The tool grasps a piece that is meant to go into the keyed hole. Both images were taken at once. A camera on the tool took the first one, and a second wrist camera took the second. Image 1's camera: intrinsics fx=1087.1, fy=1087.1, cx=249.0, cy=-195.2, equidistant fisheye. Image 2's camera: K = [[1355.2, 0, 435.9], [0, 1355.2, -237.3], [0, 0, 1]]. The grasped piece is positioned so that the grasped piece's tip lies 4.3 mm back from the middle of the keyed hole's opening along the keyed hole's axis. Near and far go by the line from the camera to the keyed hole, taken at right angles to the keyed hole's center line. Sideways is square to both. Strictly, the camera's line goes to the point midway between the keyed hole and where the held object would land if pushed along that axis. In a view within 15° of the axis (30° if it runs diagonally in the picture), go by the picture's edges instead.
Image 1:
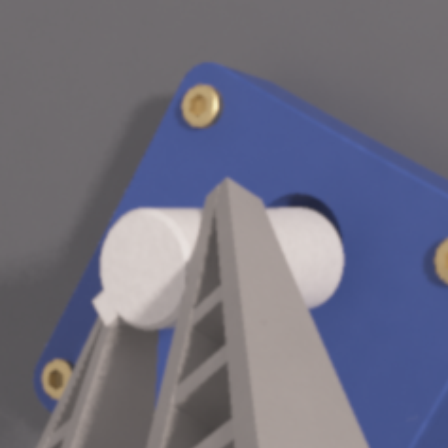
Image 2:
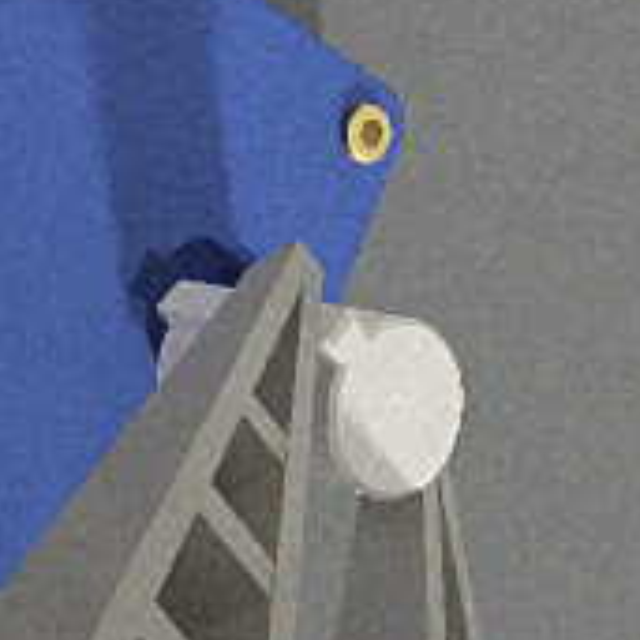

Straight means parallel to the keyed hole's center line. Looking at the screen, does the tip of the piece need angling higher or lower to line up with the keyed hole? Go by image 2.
Higher
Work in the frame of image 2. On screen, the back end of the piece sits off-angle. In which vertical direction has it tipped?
Up
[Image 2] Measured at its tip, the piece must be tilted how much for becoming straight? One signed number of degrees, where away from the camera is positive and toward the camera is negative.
-6°
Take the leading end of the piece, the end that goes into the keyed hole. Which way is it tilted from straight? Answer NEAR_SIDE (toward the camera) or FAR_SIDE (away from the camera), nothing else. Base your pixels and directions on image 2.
FAR_SIDE
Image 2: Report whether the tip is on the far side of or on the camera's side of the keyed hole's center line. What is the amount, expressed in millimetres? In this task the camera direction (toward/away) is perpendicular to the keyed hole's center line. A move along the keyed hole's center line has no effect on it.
0 mm
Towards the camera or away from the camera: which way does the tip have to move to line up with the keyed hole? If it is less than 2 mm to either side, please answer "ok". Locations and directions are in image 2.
ok
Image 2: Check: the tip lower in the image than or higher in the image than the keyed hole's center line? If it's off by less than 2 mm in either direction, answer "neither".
lower
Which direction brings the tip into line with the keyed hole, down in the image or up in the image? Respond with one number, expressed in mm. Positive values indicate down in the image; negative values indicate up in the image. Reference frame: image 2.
-4
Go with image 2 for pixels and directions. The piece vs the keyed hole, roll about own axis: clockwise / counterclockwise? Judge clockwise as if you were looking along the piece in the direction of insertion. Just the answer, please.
clockwise
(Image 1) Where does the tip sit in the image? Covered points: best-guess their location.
(301, 258)
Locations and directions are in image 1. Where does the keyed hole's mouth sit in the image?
(295, 244)
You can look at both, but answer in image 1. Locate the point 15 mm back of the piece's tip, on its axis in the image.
(215, 265)
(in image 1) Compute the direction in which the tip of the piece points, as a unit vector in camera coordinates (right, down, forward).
[0.60, 0.29, 0.75]
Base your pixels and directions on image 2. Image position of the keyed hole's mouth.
(208, 307)
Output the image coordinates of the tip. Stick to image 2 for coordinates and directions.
(217, 360)
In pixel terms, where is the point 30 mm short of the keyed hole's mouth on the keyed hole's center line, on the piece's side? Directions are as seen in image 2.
(444, 371)
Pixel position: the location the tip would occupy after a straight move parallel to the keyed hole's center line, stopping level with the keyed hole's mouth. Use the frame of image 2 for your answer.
(189, 351)
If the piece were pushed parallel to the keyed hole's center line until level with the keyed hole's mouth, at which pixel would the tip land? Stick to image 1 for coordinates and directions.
(320, 260)
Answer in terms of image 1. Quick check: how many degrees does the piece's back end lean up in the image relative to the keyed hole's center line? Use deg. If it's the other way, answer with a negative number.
-5
